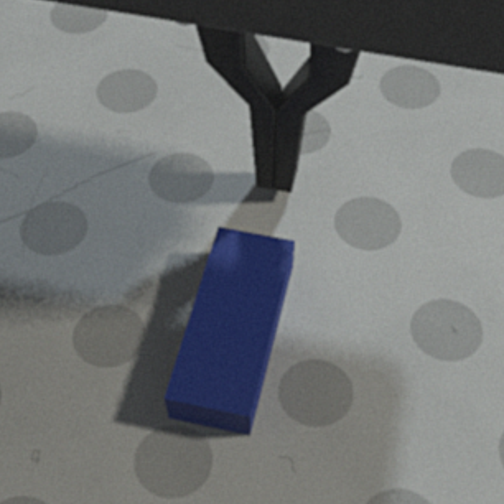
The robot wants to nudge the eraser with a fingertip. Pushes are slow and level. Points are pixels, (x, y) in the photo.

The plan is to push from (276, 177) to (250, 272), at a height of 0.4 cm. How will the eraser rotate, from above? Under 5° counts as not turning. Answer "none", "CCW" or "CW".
none
